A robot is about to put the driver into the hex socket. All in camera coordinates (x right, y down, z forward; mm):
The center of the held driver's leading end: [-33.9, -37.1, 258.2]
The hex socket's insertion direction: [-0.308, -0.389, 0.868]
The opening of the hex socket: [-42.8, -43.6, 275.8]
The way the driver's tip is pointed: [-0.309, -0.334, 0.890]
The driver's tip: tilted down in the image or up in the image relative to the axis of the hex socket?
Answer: Down

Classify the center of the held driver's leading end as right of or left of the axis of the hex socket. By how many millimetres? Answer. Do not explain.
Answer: Right, 3 mm

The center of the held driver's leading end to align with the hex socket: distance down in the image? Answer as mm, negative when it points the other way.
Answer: 1
